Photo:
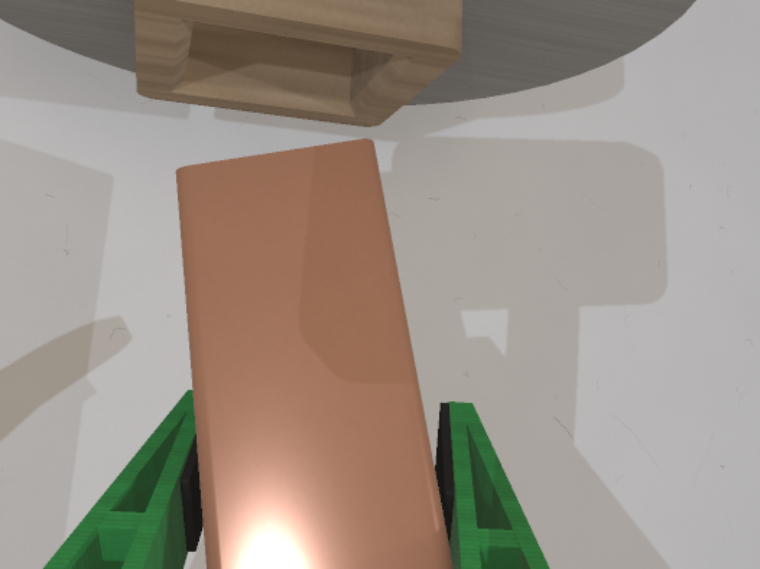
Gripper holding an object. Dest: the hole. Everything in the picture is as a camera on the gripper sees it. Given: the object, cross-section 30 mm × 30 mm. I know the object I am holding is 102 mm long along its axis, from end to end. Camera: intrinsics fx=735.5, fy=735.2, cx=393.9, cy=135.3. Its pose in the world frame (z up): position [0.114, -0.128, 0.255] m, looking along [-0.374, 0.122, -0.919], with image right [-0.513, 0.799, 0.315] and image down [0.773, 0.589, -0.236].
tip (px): (284, 184)
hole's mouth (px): (282, 76)
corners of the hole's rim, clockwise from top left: (193, 26), (400, 60), (348, 113), (182, 90)
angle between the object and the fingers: 47 degrees
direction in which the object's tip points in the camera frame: [-0.18, -0.91, 0.36]
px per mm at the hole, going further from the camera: 1.9
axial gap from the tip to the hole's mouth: 18.3 mm
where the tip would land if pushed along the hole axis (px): (293, 80)
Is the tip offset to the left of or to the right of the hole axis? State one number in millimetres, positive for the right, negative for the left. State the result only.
1.8
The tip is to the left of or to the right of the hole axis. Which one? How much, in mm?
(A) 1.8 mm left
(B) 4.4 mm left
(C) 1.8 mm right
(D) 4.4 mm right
C
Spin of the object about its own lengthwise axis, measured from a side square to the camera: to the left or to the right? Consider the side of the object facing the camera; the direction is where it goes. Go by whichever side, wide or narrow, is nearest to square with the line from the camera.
left
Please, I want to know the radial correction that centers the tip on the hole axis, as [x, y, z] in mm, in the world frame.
[1.0, -1.8, 1.5]
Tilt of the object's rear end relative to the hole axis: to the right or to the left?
right
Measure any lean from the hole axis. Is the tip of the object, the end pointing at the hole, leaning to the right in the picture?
No
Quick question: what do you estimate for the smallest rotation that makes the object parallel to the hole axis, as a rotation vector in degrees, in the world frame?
[-5, 9, -10]
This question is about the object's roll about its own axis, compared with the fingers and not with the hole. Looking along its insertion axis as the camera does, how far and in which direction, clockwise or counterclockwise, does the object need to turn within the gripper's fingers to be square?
It needs to turn 2° counterclockwise in the fingers.
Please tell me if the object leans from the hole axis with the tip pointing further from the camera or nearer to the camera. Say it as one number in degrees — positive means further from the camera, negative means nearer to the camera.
9
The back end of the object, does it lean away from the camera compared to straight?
No
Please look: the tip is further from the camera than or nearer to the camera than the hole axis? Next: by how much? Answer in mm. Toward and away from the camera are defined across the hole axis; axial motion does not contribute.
further, 1.7 mm
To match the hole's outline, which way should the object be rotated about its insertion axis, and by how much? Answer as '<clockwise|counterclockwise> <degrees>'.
clockwise 15
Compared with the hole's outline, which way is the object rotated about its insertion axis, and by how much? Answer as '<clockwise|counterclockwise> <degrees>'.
counterclockwise 15
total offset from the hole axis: 2.5 mm
